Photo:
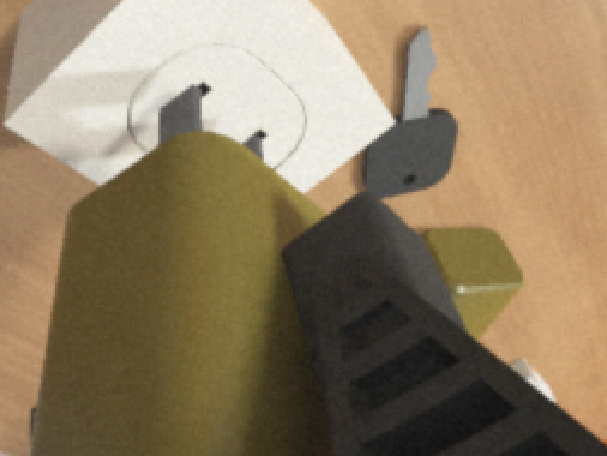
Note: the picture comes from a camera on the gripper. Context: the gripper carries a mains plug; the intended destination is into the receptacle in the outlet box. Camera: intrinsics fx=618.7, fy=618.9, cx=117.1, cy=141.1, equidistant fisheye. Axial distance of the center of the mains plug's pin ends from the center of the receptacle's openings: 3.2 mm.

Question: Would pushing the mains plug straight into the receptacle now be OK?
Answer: No. Tilt the mains plug's back end 9 degrees right and 3 degrees closer to the camera, pivoting on its tip. Move the mains plug 1.1 mm right and 3.2 mm farther from the camera. Then push it straight in.
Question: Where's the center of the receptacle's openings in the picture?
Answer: [219, 123]
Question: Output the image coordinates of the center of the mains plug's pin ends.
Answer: [211, 122]
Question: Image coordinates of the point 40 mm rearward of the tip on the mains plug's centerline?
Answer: [219, 401]
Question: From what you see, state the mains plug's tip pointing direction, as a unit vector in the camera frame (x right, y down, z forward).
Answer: [0.08, -0.70, 0.71]
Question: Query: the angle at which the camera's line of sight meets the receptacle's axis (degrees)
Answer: 39 degrees
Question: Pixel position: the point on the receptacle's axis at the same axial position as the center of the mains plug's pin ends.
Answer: [224, 137]
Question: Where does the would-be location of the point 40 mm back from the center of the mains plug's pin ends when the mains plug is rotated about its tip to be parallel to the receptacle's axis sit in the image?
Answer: [281, 380]
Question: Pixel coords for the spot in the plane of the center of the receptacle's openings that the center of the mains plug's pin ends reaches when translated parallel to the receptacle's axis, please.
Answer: [207, 109]
